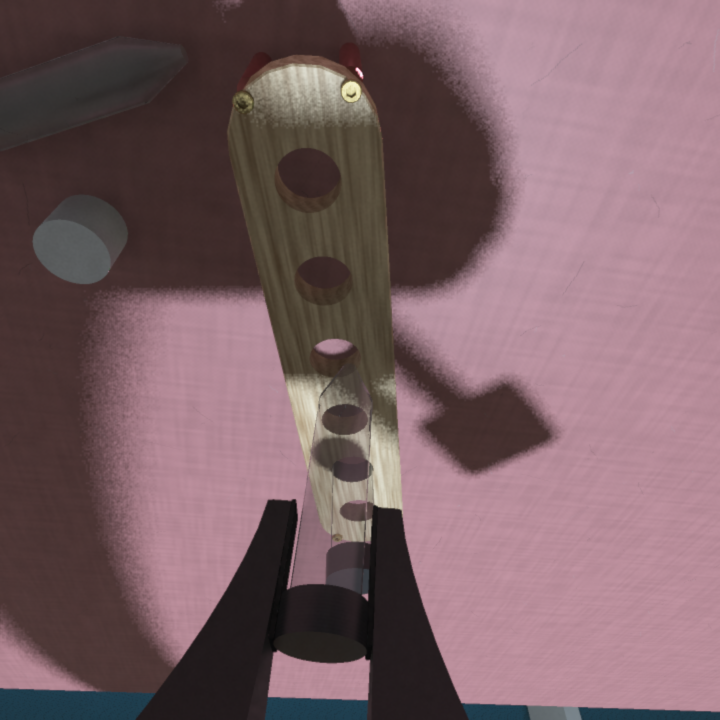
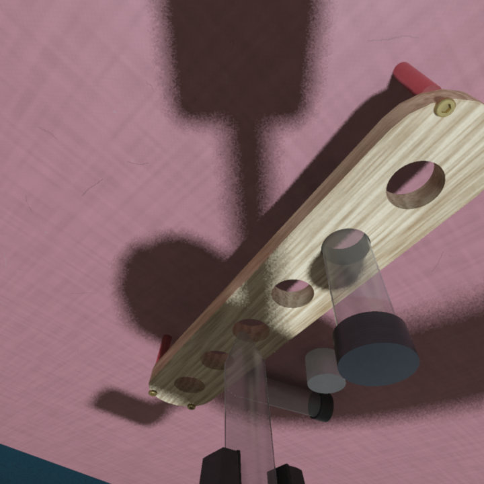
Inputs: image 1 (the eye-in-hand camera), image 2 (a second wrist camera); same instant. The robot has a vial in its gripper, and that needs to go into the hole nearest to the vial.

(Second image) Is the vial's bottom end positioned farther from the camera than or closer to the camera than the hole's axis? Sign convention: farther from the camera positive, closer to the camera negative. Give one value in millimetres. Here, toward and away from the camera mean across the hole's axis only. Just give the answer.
-3
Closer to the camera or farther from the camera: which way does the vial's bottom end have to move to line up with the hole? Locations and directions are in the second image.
Farther
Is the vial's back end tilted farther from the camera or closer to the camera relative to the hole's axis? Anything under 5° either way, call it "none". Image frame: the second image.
none
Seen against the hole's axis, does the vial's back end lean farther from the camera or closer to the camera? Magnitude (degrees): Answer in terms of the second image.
1° farther
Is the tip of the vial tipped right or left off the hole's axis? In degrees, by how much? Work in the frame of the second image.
6° left
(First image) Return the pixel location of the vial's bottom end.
(349, 367)
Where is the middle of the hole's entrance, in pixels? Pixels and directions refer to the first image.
(335, 358)
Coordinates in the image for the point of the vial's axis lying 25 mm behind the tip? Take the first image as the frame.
(341, 441)
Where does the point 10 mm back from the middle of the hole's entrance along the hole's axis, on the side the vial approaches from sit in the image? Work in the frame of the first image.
(334, 384)
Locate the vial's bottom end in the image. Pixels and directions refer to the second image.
(243, 333)
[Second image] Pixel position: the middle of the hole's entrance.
(251, 330)
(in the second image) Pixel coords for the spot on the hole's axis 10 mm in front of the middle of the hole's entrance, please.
(250, 354)
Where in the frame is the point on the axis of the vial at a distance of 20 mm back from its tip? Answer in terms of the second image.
(245, 385)
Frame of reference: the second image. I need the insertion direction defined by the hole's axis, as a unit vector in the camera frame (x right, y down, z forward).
[0.07, -0.62, 0.78]
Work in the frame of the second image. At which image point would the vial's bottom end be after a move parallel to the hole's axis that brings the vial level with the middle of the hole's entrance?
(243, 326)
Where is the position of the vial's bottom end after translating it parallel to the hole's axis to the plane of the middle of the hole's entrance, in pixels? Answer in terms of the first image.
(349, 359)
